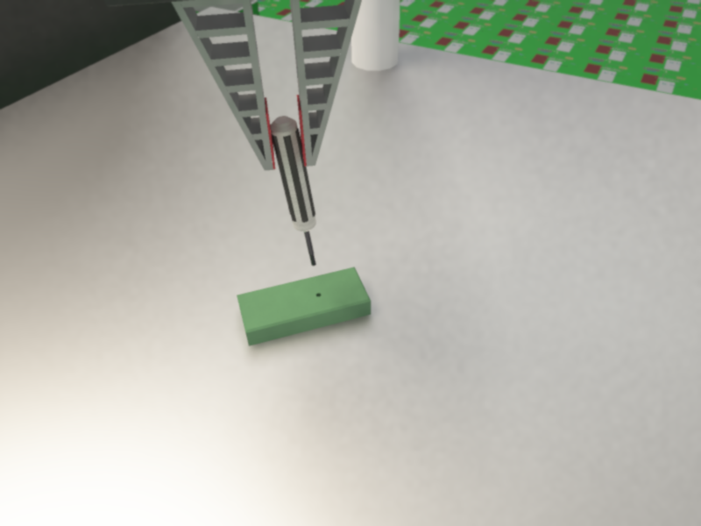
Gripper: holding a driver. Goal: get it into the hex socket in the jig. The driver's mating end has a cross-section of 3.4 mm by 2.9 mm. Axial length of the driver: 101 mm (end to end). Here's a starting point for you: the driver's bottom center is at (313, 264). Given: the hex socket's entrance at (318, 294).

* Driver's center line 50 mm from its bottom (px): (299, 201)
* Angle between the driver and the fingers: 5.4 deg
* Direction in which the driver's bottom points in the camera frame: [0.10, 0.69, 0.71]
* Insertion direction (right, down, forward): [0.02, 0.73, 0.68]

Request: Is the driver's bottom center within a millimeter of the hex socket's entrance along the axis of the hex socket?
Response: No
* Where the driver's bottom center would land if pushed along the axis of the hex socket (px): (316, 295)

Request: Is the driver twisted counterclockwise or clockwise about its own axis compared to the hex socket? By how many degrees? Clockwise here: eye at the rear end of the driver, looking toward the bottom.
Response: Hard to tell from this view: somewhere between 28.0 deg clockwise and 34.0 deg counterclockwise. I'd look again from closer, or from another side.

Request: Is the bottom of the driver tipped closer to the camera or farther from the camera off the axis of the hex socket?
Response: Farther

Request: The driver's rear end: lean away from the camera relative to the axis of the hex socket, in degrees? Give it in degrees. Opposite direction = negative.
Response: -2.3

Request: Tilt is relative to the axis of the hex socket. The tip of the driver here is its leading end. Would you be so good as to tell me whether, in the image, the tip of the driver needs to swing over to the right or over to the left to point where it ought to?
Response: It needs to swing 4.9° over to the left.

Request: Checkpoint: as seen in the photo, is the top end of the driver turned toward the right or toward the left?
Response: left

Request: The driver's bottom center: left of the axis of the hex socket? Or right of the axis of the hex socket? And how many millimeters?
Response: Left, 1 mm
